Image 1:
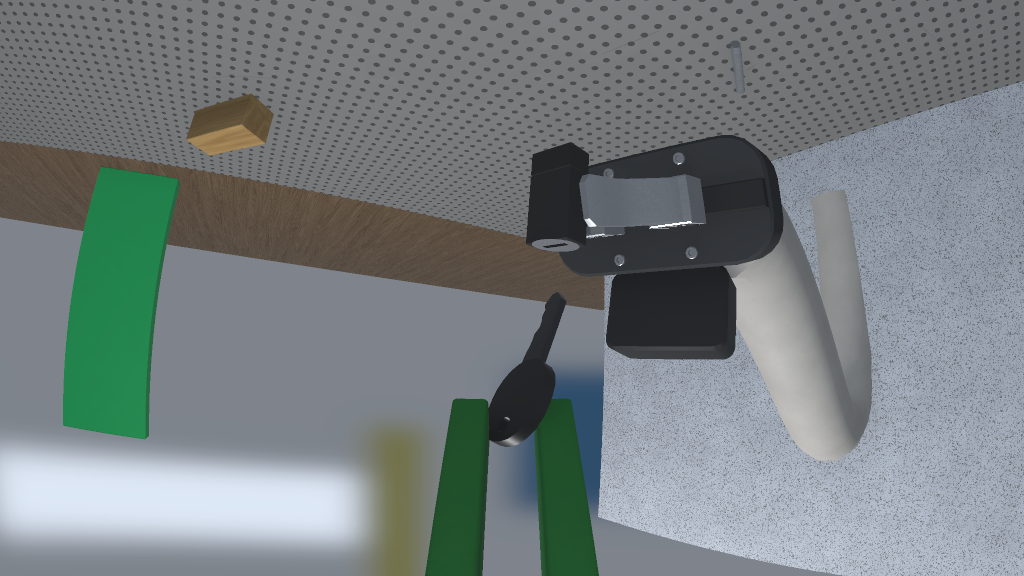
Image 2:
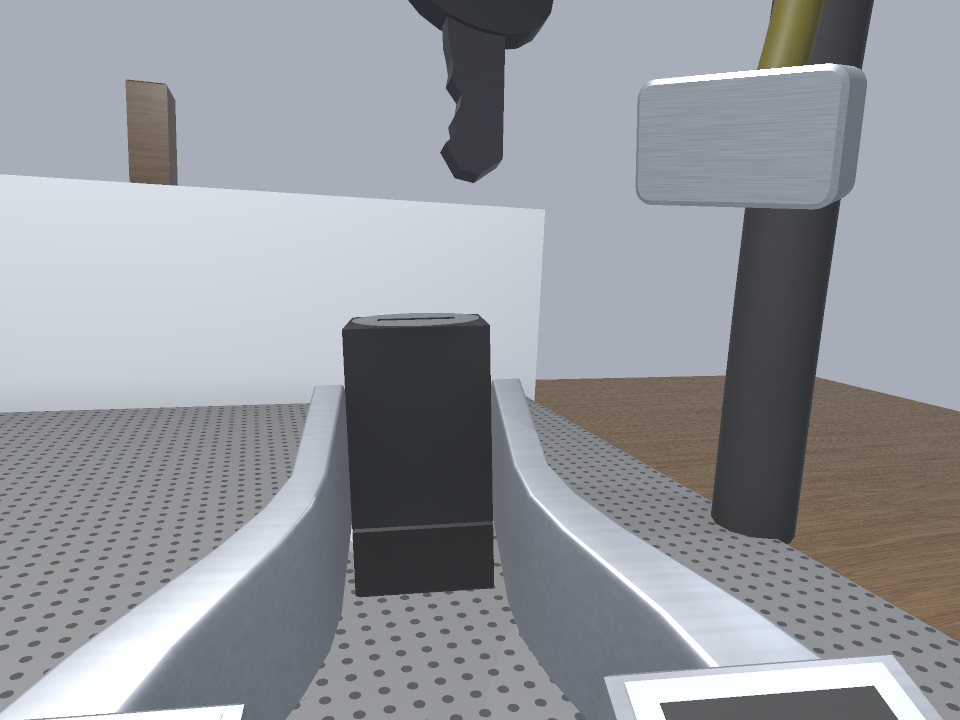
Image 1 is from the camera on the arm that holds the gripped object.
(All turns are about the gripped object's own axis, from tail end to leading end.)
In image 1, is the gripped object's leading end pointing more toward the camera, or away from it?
Away

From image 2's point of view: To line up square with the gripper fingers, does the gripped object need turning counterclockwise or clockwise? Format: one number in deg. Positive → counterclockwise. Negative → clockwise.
-35

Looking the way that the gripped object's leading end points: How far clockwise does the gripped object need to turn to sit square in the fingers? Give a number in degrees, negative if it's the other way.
-35

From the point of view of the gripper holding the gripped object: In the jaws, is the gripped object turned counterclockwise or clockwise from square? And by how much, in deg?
Clockwise, 35°

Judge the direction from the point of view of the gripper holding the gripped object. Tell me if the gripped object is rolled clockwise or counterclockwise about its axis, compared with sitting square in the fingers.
Clockwise
